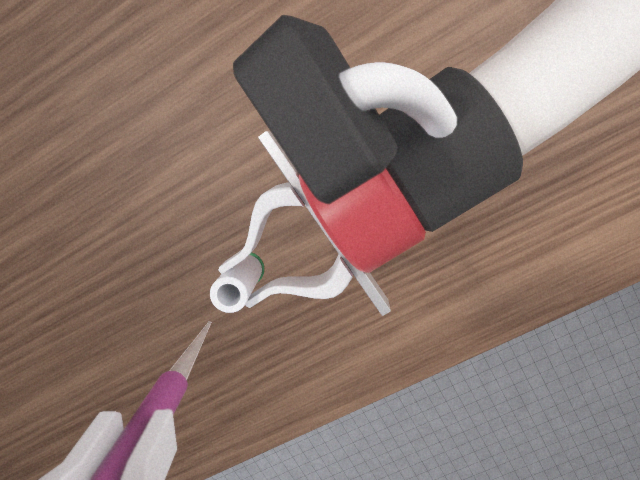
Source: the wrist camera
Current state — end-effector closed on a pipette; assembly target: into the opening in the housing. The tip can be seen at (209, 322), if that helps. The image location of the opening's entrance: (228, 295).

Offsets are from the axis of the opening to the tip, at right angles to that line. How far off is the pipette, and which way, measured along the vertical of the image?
1.9 mm toward the top
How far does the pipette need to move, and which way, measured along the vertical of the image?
1.9 mm toward the bottom
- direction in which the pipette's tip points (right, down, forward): [-0.03, -0.19, 0.98]
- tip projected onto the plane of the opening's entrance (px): (231, 291)
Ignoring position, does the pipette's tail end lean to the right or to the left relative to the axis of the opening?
right
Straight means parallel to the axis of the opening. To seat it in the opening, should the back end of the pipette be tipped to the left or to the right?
left
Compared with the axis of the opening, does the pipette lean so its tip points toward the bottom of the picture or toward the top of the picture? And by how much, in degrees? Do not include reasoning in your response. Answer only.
down, 1°
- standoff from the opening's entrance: 0.0417 m
